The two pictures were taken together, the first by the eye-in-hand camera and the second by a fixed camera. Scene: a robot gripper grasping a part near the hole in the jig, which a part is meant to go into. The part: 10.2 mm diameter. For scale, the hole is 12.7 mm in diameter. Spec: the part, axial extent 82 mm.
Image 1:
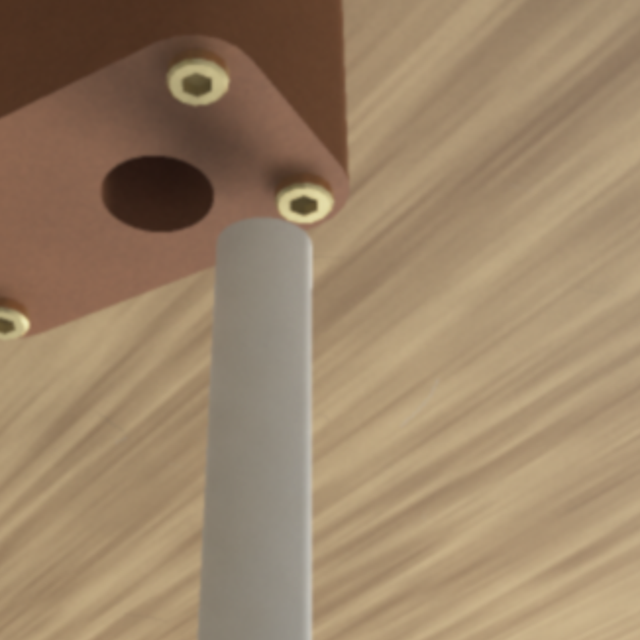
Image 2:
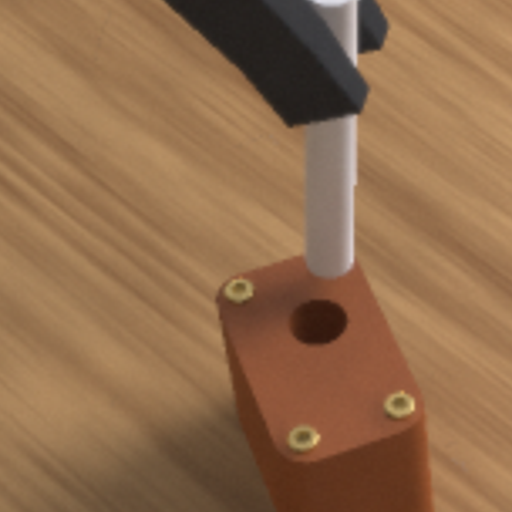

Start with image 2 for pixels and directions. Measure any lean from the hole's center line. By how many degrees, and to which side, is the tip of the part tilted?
5° to the left
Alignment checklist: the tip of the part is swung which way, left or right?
left
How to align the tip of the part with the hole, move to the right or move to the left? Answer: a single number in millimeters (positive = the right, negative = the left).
-4.1
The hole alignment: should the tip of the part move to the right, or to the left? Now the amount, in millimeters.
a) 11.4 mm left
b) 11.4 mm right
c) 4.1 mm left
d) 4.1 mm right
c
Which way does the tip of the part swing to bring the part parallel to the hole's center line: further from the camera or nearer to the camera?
nearer
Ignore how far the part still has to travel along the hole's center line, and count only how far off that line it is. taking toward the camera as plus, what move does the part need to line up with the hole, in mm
+11.1 mm
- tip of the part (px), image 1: (263, 245)
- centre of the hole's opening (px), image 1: (157, 195)
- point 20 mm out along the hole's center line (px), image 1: (145, 339)
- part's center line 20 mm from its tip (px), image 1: (259, 410)
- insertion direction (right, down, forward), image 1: [0.09, -0.75, 0.66]
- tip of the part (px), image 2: (329, 259)
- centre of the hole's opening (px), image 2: (318, 322)
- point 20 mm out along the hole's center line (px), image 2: (309, 261)
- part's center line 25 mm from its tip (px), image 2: (329, 184)
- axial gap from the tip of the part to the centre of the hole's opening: 6.9 mm
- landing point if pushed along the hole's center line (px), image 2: (332, 280)
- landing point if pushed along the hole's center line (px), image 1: (264, 198)
